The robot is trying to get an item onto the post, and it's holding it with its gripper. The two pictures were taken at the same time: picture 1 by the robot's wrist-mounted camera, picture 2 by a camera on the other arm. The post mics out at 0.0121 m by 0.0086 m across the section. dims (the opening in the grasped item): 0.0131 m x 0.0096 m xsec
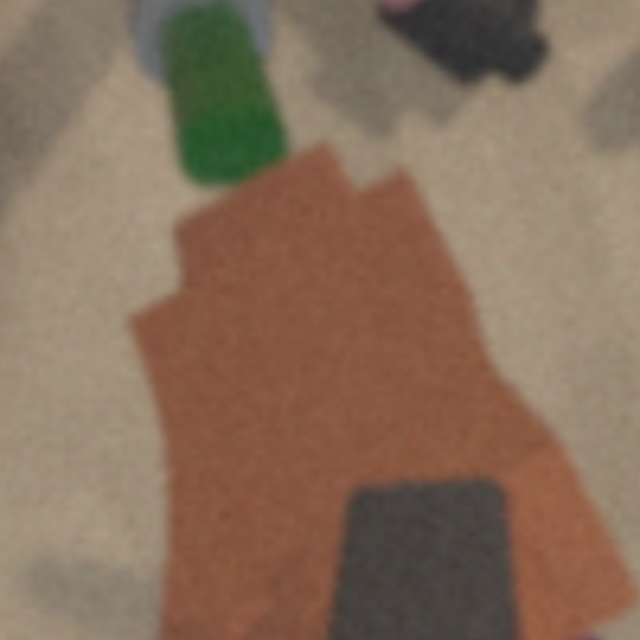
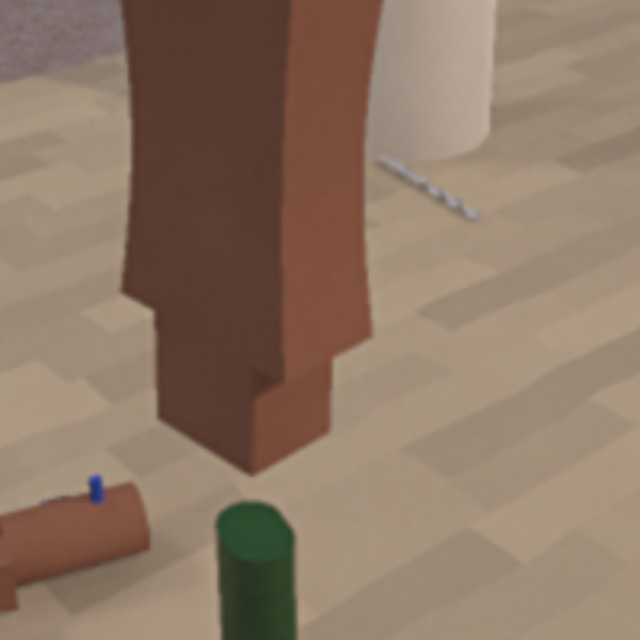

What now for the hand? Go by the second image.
Tilt the item's back end 2° left, pivoting on its leading end. Turn it 20° clockwise, as seen from its back end. Shift the item 1.0 mm right and 2.9 mm to the far side. Then slide it straight on.
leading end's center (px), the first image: (279, 236)
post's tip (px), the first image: (233, 149)
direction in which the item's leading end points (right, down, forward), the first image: [-0.26, -0.51, 0.82]
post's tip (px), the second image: (255, 530)
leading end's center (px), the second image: (243, 425)
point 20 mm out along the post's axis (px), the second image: (250, 396)
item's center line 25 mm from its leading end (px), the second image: (244, 233)
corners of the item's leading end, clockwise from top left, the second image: (153, 418), (235, 376), (333, 432), (251, 480)
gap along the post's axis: 17.9 mm
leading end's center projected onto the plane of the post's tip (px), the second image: (247, 546)
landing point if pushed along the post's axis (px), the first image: (257, 162)
